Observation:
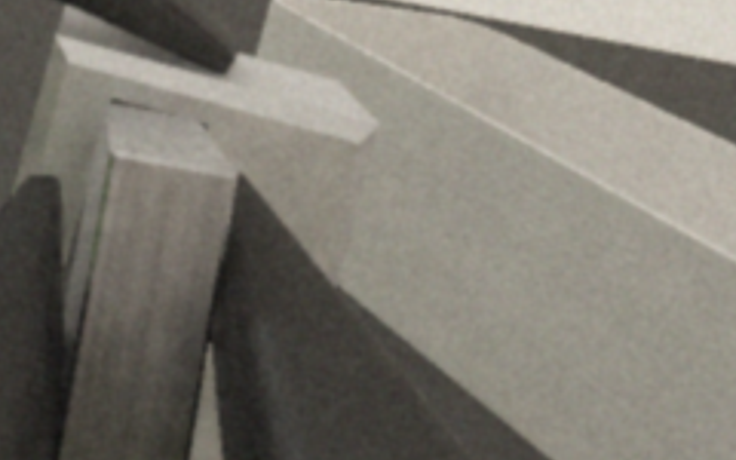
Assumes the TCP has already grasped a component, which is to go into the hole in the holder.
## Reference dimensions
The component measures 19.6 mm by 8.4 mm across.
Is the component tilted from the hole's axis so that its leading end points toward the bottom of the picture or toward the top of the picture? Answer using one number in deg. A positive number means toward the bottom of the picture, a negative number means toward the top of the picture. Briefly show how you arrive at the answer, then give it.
Leading end at (129, 224)
30 mm back along its center line: (144, 309)
If it were straight, that would be at (134, 356)
The difference has a component of 45.8 px toward the top of the picture
At about 15.89 px/mm, that's 45.8 / 15.89 = 2.9 mm
Its back end leans asin(2.9 / 30) = 6° that way, so its leading end points toward the bottom of the picture
Final answer: 6
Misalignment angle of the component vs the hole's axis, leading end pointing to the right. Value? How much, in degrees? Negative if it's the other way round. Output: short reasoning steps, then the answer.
Leading end at (129, 224)
30 mm back along its center line: (144, 309)
If it were straight, that would be at (134, 356)
The difference has a component of 10.4 px to the right
At about 15.48 px/mm, that's 10.4 / 15.48 = 0.7 mm
Its back end leans asin(0.7 / 30) = 1° that way, so its leading end points to the left
Final answer: -1
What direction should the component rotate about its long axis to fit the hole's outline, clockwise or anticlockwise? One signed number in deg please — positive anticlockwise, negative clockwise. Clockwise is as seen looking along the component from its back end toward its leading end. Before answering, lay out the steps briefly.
Across its leading end, its midline runs from (82, 215) to (176, 233)
Matched to the hole, that would run from (83, 211) to (175, 237)
So it's rolled about 5° anticlockwise
Final answer: -5
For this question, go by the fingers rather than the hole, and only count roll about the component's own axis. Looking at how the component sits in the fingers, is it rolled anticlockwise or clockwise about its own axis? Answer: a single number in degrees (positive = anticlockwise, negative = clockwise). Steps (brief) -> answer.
Across its leading end, its midline runs from (82, 215) to (176, 233)
Square in the fingers, that would run from (81, 225) to (177, 223)
So it's rolled about 11° clockwise
Final answer: -11
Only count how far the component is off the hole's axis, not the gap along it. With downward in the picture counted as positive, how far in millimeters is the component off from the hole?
-1.7 mm
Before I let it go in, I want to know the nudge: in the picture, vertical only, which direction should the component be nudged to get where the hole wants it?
Down
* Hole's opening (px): (130, 219)
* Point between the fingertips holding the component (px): (136, 255)
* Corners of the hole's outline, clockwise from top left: (111, 97), (208, 124), (149, 343), (51, 315)
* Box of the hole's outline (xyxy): [51, 97, 208, 343]
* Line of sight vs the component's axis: 10°
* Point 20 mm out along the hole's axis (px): (133, 291)
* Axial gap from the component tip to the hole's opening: 7.9 mm
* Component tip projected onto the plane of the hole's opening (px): (128, 200)
